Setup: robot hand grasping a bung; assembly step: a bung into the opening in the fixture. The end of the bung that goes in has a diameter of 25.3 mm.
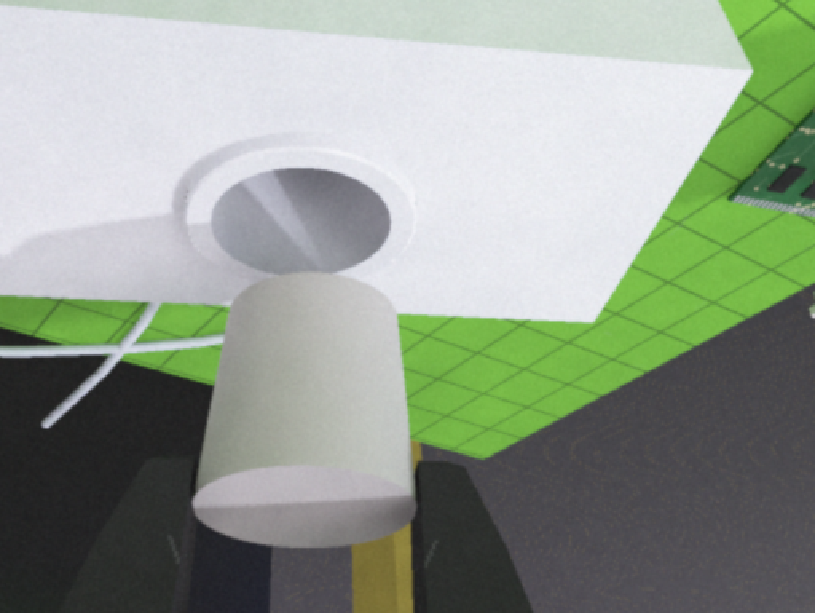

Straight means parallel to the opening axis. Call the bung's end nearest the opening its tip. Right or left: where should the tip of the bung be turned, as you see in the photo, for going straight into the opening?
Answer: left
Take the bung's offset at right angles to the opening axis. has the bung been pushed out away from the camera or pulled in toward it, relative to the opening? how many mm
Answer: pushed out away from the camera, 6.7 mm
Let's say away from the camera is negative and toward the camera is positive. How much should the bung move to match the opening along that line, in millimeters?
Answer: +6.7 mm
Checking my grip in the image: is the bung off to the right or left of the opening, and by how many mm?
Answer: Right, 1.9 mm
